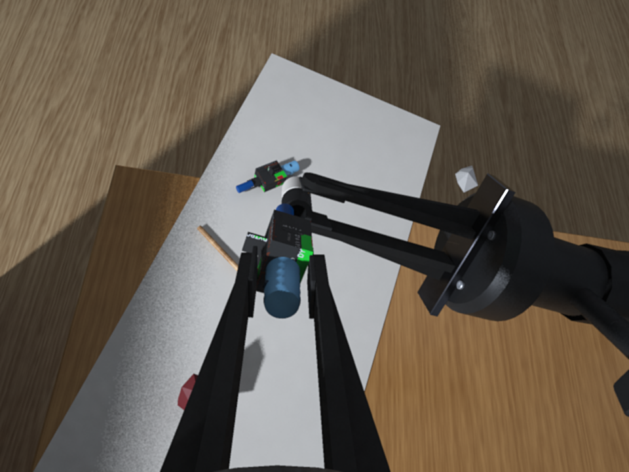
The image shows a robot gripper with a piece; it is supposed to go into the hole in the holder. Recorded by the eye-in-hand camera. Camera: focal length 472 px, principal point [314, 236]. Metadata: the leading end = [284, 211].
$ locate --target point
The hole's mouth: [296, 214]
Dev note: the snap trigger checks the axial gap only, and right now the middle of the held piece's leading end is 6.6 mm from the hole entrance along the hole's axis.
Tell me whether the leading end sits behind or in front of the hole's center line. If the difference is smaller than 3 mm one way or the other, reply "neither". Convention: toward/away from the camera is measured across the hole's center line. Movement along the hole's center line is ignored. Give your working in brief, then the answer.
Leading end at [284, 211], hole at [296, 214]
Gap along the axis ≈ 6.6 mm
Pushed straight in, it lands at [284, 205]
Its miss has a component of 8.7 px toward the viewer
Scale that way ≈ 1.94 px/mm
Offset = 8.7 / 1.94 = 4.5 mm
Final answer: In front

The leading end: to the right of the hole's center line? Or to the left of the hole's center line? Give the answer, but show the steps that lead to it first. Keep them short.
Leading end at [284, 211], hole at [296, 214]
Gap along the axis ≈ 6.6 mm
Pushed straight in, it lands at [284, 205]
Its miss has a component of 12.1 px to the left
Scale that way ≈ 2.13 px/mm
Offset = 12.1 / 2.13 = 5.7 mm
Final answer: Left

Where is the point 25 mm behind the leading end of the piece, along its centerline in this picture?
[283, 237]

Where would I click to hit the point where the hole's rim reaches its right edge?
[306, 214]

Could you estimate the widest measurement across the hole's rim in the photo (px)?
20 px

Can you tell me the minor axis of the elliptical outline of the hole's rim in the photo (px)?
18 px

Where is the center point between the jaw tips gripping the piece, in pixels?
[282, 264]

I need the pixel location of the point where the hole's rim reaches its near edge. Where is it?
[296, 205]

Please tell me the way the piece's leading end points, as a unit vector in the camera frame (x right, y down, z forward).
[-0.04, -0.46, 0.88]

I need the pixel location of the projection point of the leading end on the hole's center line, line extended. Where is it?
[297, 220]
